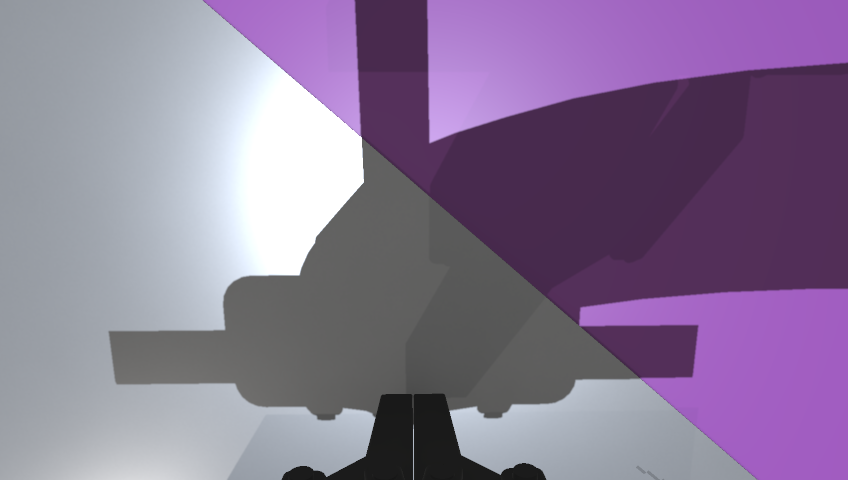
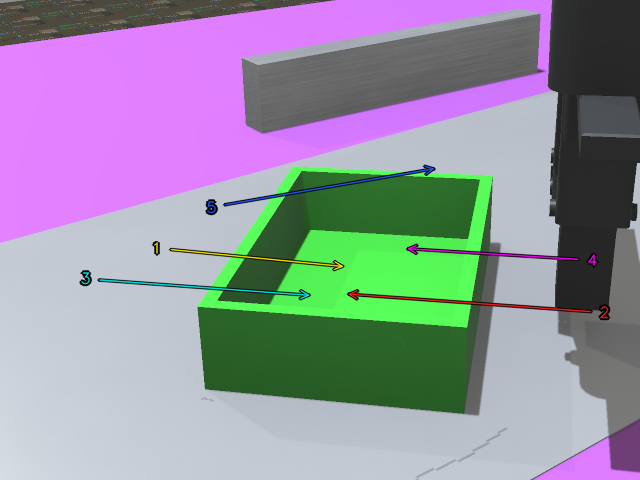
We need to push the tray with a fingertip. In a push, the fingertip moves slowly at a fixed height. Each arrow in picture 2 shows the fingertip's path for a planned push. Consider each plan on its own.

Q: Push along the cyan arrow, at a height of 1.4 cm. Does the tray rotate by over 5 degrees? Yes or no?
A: Yes

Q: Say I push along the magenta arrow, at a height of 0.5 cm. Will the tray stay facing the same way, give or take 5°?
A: No.

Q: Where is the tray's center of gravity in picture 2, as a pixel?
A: (365, 281)
